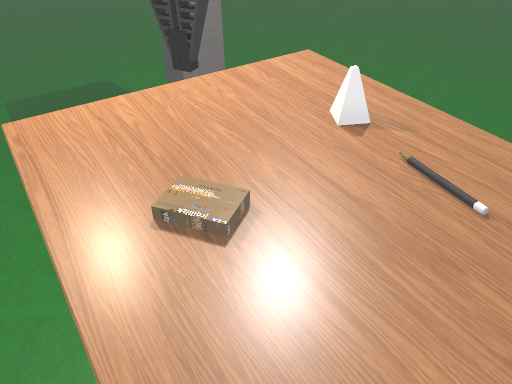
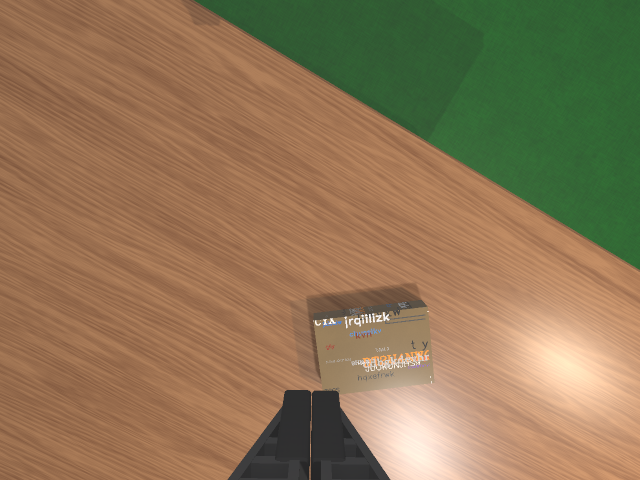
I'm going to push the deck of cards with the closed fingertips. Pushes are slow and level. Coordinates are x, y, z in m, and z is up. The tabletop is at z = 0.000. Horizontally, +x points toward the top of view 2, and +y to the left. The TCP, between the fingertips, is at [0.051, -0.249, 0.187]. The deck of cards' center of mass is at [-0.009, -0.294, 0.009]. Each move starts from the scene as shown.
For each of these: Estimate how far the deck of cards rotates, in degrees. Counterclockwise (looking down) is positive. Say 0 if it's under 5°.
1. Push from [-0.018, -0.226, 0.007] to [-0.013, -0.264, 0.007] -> 0
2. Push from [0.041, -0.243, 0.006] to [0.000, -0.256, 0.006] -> 19
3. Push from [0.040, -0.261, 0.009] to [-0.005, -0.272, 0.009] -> 18
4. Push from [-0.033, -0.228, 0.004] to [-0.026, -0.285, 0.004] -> 18
